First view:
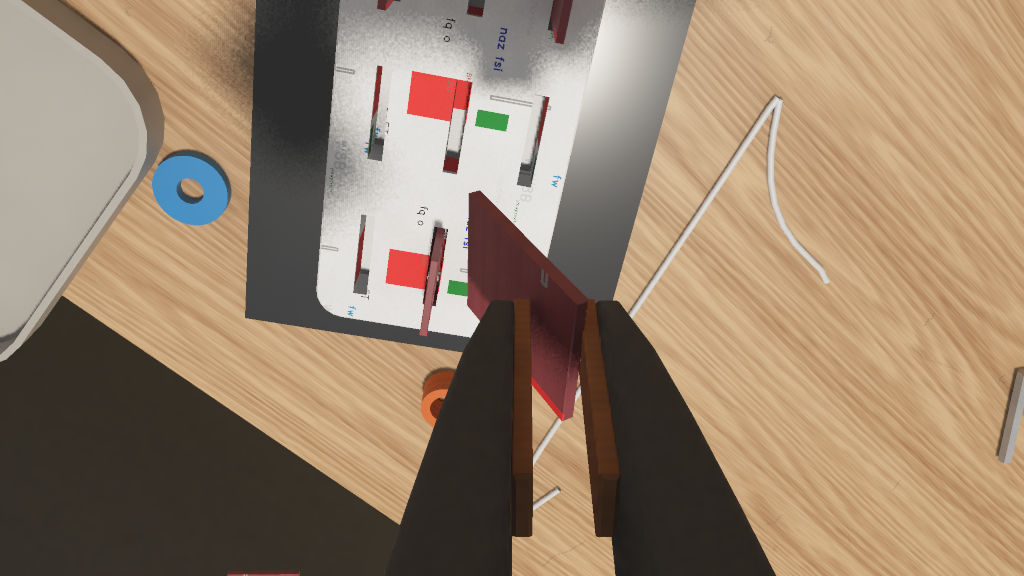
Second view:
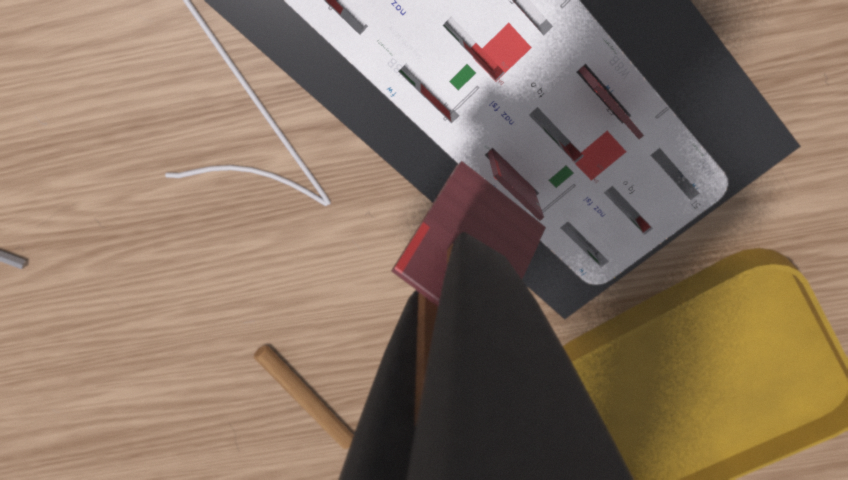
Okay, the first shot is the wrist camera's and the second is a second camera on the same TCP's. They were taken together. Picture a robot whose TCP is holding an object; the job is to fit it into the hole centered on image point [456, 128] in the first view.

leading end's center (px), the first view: (472, 250)
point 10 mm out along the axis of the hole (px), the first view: (454, 140)
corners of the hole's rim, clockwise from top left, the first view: (456, 79), (471, 82), (457, 174), (442, 172)
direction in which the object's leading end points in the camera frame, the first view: [-0.50, -0.56, 0.66]
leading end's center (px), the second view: (502, 195)
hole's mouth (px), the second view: (474, 49)
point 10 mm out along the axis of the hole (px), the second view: (476, 57)
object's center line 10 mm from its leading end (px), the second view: (485, 227)
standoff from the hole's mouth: 88 mm
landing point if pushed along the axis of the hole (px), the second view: (472, 81)
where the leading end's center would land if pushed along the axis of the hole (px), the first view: (488, 107)
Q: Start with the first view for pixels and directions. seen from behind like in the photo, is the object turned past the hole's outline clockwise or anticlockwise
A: anticlockwise
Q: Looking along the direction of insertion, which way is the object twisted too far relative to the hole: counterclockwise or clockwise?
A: counterclockwise
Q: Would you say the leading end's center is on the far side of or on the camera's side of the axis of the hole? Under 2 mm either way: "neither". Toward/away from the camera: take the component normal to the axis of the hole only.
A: camera's side
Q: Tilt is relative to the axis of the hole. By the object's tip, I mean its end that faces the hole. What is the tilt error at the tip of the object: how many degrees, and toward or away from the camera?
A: 5.6° toward the camera
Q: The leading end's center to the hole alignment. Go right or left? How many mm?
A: left, 7 mm
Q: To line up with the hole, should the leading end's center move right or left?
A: left
